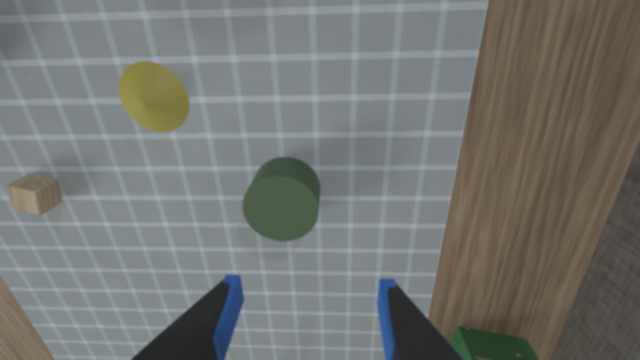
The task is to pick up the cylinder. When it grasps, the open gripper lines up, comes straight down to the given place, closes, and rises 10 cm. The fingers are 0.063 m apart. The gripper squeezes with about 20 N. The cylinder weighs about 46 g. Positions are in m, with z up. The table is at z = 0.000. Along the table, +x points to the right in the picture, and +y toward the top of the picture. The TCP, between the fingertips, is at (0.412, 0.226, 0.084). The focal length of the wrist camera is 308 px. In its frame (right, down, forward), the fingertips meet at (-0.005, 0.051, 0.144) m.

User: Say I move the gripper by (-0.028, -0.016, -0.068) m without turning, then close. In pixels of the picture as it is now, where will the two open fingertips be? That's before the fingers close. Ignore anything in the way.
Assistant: (231, 229) and (321, 230)

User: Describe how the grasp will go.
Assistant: It slips out as the fingers close.

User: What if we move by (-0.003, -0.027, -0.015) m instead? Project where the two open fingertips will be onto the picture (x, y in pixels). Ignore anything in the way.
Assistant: (250, 303) and (365, 306)

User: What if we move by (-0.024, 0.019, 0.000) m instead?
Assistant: (184, 254) and (325, 257)

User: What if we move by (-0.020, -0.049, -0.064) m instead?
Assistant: (246, 269) and (332, 271)

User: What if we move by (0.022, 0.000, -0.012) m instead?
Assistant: (293, 270) and (420, 274)

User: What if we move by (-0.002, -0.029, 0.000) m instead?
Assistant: (245, 328) and (368, 332)

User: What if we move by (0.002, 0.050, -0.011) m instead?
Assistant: (240, 182) and (388, 184)

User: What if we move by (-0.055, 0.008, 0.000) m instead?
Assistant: (124, 271) and (258, 274)

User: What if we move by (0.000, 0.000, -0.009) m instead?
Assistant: (247, 273) and (375, 276)
